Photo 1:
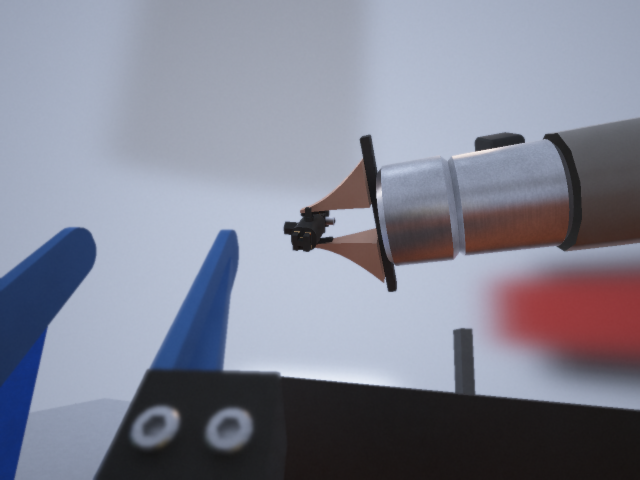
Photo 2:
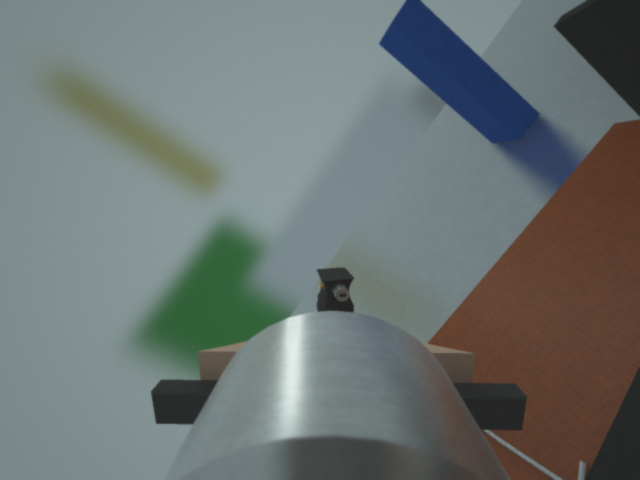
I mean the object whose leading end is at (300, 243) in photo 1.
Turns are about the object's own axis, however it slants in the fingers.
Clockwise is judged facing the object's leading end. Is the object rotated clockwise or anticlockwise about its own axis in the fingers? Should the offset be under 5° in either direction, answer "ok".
clockwise
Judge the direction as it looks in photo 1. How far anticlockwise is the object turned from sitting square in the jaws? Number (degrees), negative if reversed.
-13
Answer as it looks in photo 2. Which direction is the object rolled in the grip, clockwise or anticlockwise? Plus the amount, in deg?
anticlockwise, 13°
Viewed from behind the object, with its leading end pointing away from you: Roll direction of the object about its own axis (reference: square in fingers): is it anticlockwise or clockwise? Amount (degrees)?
anticlockwise, 13°
